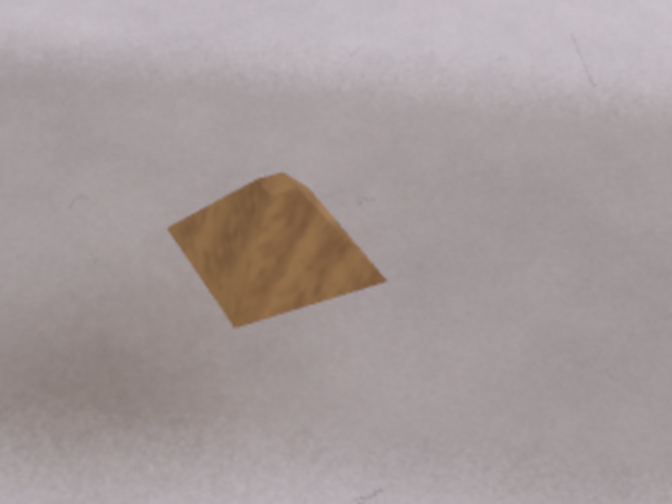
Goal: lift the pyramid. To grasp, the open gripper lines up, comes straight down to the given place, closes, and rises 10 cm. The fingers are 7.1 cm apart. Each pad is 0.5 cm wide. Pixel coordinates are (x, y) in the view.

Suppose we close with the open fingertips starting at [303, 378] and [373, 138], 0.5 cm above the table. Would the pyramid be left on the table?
Yes
